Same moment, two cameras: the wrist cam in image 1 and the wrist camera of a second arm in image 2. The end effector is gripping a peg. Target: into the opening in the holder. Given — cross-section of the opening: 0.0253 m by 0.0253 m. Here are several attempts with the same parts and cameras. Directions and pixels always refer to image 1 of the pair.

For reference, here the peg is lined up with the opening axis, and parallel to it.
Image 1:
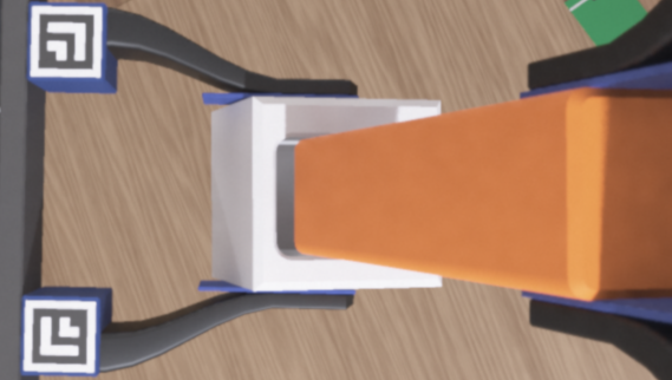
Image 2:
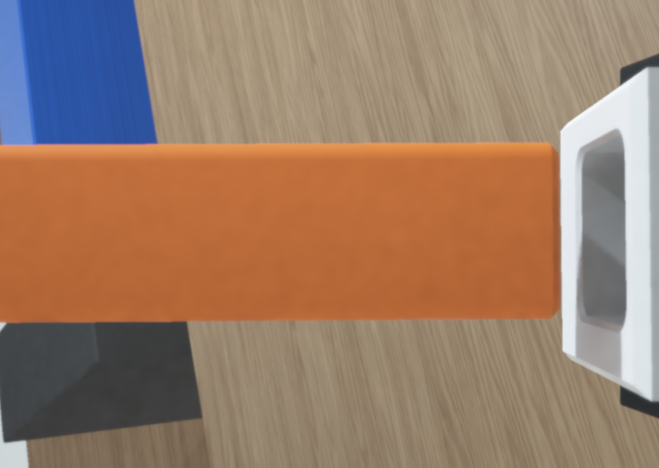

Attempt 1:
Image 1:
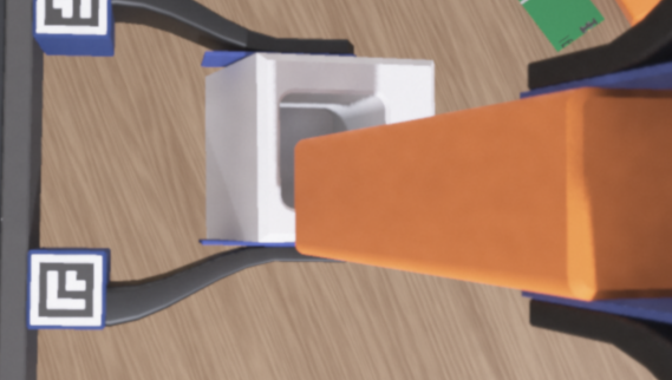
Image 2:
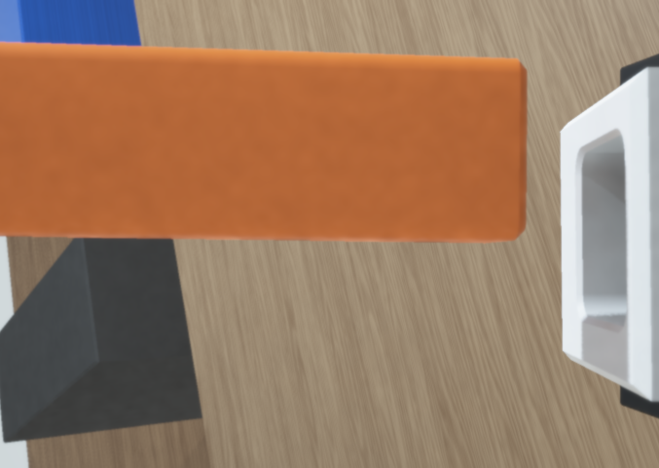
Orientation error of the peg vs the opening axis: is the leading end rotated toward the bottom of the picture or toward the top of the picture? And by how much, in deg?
up, 1°
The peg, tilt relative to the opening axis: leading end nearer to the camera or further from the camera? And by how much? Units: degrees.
further, 4°
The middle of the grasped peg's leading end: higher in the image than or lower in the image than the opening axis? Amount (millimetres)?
lower, 9.9 mm
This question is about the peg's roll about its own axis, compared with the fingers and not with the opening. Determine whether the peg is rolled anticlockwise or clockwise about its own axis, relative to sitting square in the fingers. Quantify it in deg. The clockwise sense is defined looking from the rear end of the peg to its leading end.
0°
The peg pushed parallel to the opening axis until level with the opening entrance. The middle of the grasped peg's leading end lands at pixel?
(321, 197)

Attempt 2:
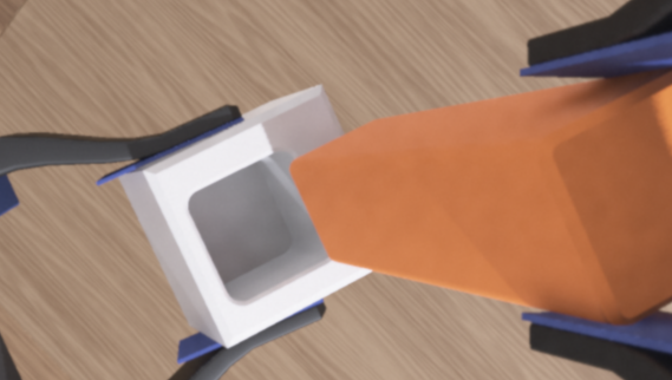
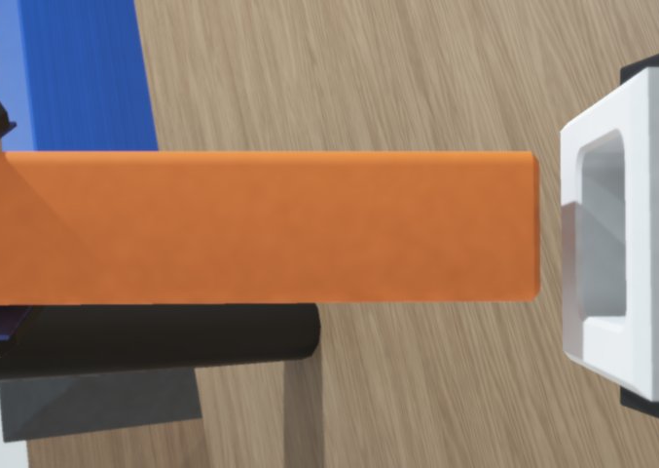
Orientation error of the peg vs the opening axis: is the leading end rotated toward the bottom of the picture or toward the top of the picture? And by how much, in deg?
up, 1°
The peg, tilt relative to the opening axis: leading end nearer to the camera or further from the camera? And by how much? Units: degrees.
further, 1°
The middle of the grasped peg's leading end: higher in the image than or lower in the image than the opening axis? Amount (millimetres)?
higher, 7.8 mm
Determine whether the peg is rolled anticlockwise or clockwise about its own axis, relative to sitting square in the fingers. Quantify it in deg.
anticlockwise, 26°
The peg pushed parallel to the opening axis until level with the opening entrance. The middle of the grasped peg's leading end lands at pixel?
(345, 190)

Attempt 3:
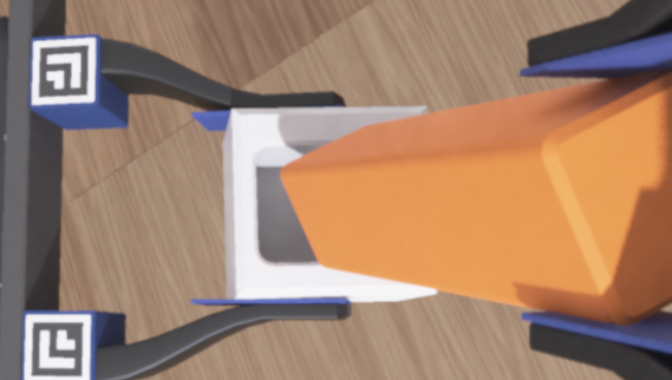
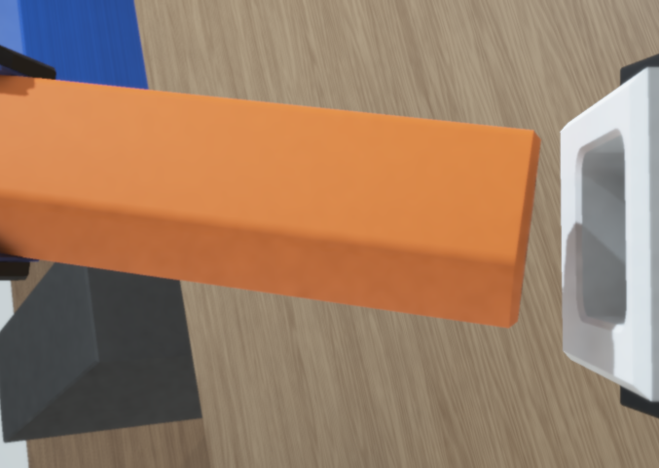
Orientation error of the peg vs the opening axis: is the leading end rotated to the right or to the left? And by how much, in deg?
left, 11°
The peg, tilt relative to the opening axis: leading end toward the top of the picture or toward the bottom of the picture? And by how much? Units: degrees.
up, 8°
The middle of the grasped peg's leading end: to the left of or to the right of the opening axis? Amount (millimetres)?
right, 5.1 mm
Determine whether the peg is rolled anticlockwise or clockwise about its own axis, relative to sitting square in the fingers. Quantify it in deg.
anticlockwise, 25°
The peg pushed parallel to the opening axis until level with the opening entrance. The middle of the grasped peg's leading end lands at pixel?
(340, 202)

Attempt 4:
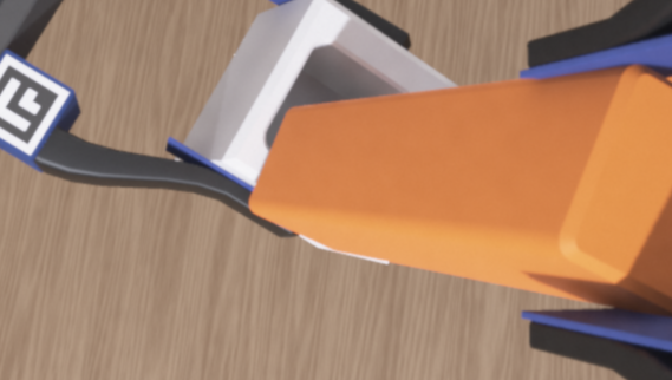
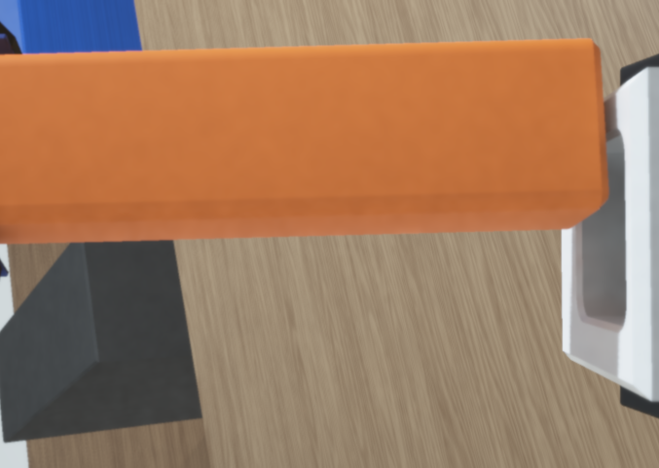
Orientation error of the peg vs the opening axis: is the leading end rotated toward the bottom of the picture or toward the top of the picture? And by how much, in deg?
0°
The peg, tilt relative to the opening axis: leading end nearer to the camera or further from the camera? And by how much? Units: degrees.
nearer, 2°
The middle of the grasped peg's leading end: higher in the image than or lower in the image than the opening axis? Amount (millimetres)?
lower, 11.8 mm
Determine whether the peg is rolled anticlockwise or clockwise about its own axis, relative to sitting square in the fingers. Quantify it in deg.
clockwise, 24°
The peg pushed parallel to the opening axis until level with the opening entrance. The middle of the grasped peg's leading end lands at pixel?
(312, 179)

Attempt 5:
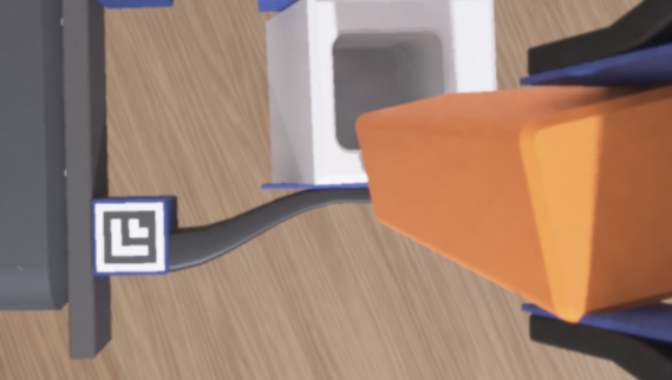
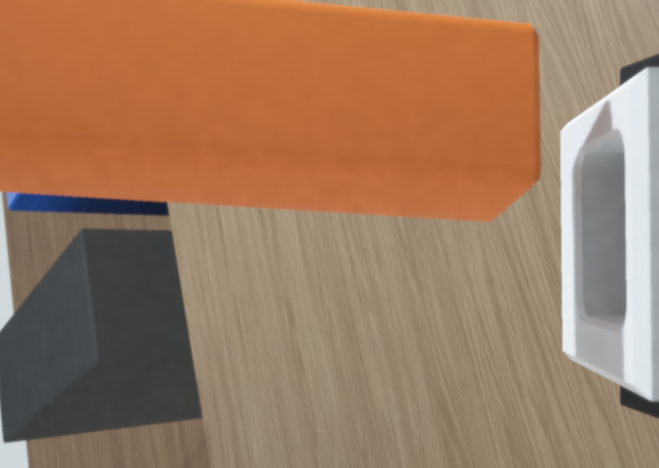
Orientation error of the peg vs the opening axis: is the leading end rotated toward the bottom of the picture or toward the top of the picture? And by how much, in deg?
up, 3°
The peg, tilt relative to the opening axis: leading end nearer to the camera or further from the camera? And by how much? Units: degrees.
further, 8°
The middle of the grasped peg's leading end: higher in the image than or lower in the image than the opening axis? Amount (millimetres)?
lower, 15.0 mm
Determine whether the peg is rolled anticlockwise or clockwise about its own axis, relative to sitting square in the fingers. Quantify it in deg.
anticlockwise, 13°
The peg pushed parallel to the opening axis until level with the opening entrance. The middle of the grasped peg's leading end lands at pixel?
(399, 159)
